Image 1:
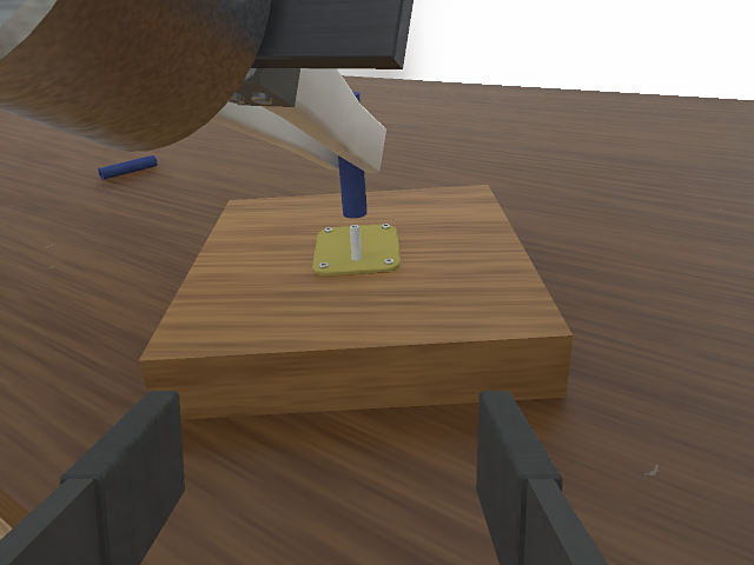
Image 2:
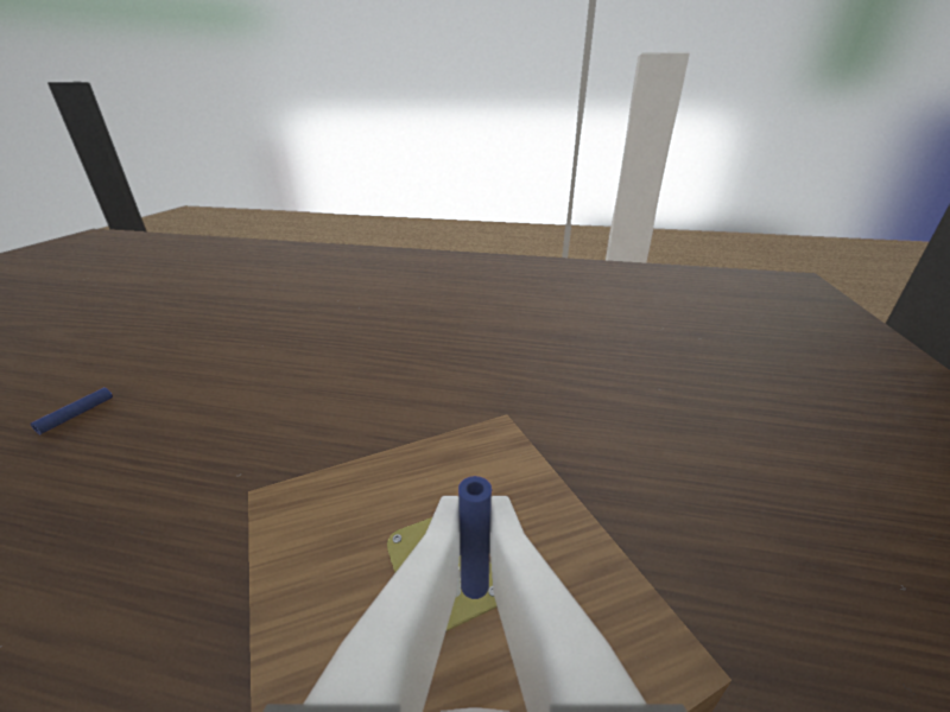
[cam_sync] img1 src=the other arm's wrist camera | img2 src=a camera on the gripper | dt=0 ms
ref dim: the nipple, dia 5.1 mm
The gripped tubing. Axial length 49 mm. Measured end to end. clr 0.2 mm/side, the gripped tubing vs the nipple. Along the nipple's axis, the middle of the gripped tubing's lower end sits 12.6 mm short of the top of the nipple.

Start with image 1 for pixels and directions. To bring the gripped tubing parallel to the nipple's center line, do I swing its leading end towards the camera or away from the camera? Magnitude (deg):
0 degrees

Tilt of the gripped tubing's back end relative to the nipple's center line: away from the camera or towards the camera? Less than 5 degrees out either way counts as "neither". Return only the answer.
neither

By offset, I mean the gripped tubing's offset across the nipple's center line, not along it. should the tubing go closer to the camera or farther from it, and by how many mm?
farther from the camera, 17.3 mm

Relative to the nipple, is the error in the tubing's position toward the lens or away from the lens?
Toward the lens

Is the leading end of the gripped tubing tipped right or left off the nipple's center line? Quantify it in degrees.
0 degrees
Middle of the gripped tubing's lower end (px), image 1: (355, 214)
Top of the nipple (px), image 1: (354, 226)
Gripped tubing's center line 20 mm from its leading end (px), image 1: (351, 168)
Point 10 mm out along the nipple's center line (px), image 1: (352, 206)
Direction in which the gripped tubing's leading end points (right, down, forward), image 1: [0.05, 0.89, 0.46]
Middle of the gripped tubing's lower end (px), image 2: (474, 585)
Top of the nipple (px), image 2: (454, 568)
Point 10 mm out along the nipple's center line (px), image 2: (453, 552)
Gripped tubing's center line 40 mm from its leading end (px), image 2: (475, 510)
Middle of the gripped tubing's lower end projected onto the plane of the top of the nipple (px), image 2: (474, 605)
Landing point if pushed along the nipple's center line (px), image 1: (357, 241)
